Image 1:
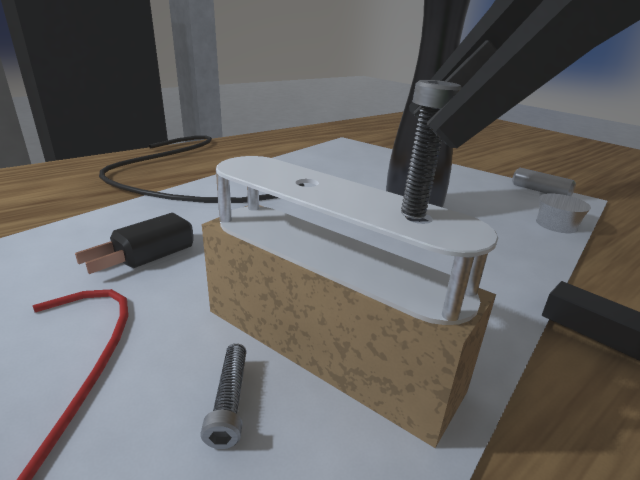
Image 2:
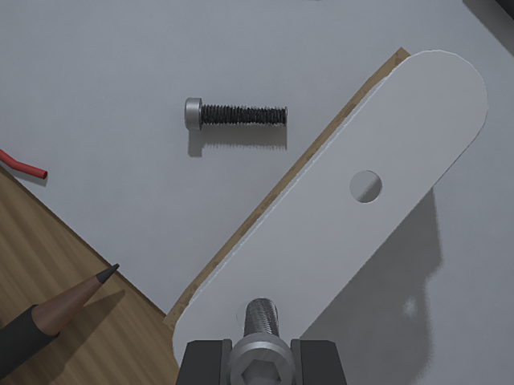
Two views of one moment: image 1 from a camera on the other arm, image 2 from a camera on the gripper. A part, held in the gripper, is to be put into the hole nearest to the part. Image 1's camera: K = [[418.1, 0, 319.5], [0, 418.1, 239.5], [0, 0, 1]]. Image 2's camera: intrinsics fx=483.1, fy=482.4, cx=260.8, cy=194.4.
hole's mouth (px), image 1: [418, 217]
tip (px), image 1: [413, 213]
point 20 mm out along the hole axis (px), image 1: [429, 153]
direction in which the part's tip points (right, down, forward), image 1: [-0.08, 0.88, 0.47]
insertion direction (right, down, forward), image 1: [-0.04, 0.88, 0.47]
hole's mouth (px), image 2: [252, 316]
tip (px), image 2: [261, 311]
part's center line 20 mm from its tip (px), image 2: [261, 339]
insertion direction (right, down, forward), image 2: [0.00, -0.02, 1.00]
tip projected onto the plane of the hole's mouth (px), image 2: [261, 311]
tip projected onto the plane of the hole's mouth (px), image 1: [412, 214]
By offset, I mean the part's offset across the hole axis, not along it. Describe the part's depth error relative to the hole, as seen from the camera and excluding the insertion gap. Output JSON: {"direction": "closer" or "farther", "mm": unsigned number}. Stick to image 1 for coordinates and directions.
{"direction": "farther", "mm": 1.7}
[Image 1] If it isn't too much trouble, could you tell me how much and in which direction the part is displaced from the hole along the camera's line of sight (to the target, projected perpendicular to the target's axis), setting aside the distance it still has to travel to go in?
1.7 mm away from the camera
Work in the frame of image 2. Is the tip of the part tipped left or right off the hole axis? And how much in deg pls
0°
